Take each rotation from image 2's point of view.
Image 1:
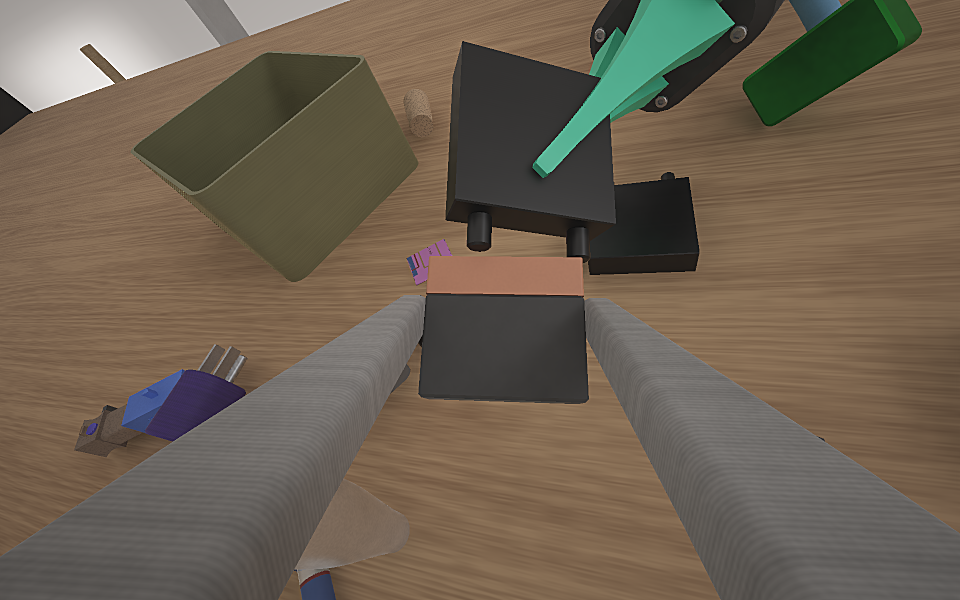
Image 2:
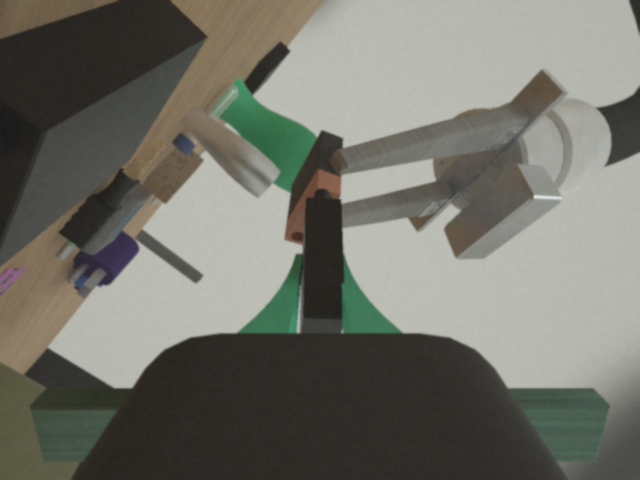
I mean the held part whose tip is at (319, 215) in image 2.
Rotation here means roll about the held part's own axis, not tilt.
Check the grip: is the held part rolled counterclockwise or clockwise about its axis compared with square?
clockwise

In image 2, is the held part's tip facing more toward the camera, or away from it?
away
